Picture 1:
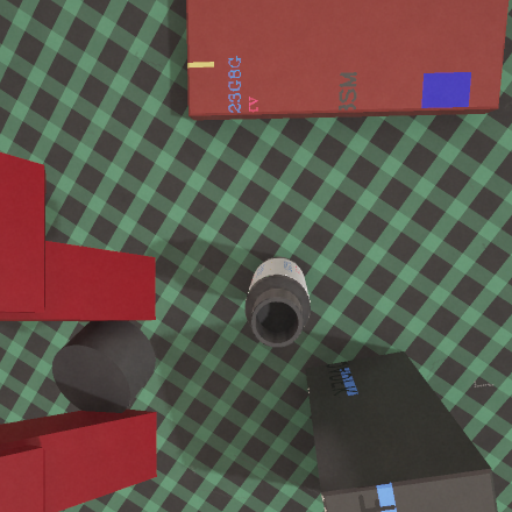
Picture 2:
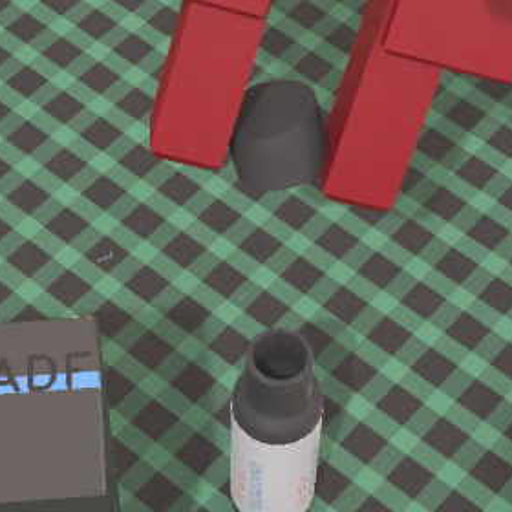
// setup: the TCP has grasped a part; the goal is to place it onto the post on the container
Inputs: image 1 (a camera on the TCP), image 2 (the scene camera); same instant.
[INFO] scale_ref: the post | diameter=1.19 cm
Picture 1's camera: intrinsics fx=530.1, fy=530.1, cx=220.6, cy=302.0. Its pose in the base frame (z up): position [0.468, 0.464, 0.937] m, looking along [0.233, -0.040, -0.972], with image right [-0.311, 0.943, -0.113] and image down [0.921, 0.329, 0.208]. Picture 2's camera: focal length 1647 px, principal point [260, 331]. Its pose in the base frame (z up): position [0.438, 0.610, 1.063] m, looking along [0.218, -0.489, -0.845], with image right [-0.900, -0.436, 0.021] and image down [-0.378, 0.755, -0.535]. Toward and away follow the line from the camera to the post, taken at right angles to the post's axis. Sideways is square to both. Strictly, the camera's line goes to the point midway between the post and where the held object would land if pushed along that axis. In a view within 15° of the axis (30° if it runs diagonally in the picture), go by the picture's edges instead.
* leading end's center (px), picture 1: [119, 350]
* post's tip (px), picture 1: [276, 322]
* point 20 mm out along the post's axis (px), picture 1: [275, 348]
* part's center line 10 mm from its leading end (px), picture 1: [94, 377]
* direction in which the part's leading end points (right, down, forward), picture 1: [0.33, -0.47, 0.82]
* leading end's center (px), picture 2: [283, 161]
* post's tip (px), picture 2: [280, 355]
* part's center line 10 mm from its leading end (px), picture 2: [270, 116]
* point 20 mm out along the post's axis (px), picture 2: [283, 291]
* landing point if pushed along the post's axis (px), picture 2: [281, 202]
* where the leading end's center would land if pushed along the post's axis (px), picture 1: [134, 334]

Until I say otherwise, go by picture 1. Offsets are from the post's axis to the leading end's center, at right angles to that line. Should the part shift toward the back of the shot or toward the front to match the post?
Toward the front

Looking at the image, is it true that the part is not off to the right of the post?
Yes

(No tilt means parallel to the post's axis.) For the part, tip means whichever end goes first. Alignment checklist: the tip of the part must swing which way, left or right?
left

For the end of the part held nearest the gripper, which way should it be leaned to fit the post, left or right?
right

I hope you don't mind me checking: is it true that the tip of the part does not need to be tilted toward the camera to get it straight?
Yes

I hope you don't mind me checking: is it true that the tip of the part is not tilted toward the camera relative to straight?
No

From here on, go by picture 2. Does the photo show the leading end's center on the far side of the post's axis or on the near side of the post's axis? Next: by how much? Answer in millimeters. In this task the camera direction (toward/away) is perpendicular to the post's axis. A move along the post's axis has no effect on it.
far side, 33.2 mm

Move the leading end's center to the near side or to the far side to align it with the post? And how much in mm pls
near side, 33.2 mm

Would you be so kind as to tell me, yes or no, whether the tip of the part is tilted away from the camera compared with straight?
No
